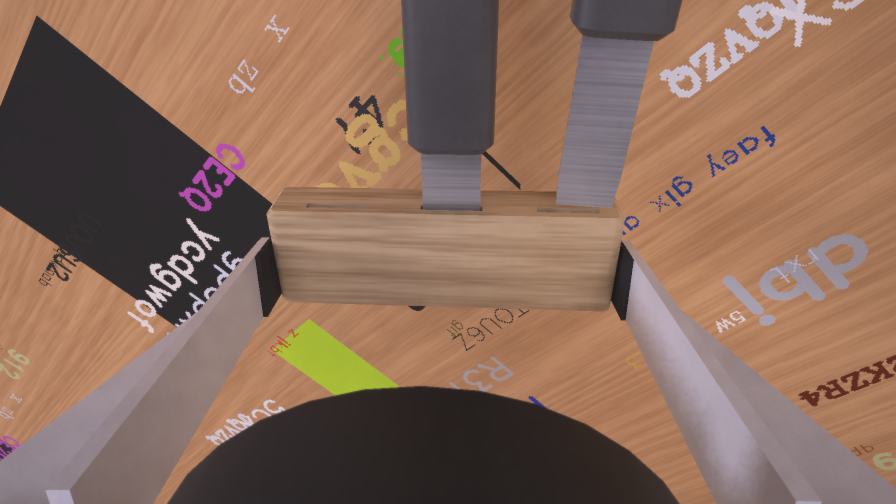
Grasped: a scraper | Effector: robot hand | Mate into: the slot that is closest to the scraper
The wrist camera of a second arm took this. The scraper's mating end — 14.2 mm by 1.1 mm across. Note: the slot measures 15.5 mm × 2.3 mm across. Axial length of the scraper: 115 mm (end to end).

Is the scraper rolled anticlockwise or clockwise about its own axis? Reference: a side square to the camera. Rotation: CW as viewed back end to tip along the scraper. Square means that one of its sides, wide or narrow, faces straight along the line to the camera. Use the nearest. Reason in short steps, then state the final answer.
Across its tip, its midline runs from (555, 203) to (611, 207)
Square to the camera, that would run from (556, 200) to (611, 210)
So it's rolled about 12° anticlockwise
So: Anticlockwise
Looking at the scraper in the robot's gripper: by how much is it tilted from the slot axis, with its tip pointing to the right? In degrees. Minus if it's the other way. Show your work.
Tip at (583, 205)
30 mm back along its center line: (608, 84)
If it were straight, that would be at (599, 81)
The difference has a component of 9.1 px to the right
At about 4.85 px/mm, that's 9.1 / 4.85 = 1.9 mm
Its back end leans asin(1.9 / 30) = 4° that way, so its tip points to the left
So: -4
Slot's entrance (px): (568, 210)
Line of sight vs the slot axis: 62°
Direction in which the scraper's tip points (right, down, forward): [-0.04, 0.80, 0.59]
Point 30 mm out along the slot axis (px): (582, 90)
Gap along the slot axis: 2.7 mm
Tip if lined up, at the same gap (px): (569, 200)
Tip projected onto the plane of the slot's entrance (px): (582, 215)
